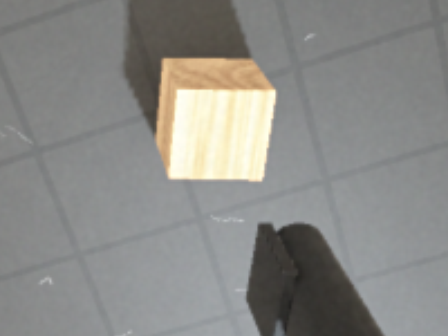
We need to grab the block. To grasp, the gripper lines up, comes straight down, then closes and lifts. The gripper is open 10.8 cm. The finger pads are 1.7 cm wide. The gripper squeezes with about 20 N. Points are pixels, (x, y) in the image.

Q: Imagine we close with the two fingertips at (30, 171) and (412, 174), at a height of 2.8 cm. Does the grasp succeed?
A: No.
